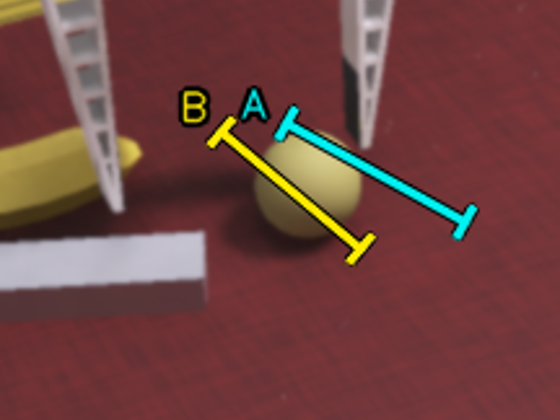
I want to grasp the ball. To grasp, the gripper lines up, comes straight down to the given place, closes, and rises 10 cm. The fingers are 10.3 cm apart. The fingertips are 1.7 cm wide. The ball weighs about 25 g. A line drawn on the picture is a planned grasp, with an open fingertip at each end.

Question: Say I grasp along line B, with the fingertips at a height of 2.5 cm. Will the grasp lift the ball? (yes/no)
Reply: yes
